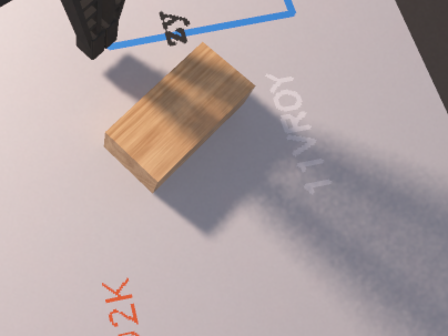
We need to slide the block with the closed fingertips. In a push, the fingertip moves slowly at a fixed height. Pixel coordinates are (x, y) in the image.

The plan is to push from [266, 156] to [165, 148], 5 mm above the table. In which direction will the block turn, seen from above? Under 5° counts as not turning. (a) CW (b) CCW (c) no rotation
a
